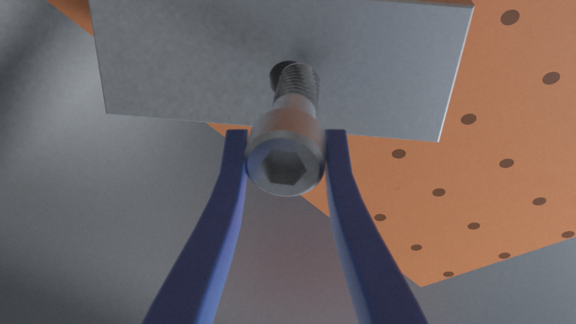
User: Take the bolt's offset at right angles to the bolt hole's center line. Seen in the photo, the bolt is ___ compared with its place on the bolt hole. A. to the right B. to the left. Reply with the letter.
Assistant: A
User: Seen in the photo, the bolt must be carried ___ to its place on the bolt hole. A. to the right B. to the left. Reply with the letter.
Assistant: B
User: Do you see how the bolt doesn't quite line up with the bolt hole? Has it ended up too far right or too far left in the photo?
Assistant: It's ended up too far right.
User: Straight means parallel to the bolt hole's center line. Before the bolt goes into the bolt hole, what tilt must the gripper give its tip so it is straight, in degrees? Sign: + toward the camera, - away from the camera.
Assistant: -2°
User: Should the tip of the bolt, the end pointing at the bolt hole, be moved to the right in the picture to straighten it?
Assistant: No
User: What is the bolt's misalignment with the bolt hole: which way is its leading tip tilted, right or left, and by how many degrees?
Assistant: Right, 2 degrees
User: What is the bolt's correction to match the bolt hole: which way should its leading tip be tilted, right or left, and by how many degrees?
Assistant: Left, 2 degrees
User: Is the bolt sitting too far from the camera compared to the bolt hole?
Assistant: No
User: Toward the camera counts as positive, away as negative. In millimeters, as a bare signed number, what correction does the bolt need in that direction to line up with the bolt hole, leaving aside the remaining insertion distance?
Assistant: -4
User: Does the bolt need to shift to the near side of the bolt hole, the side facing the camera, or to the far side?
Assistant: far
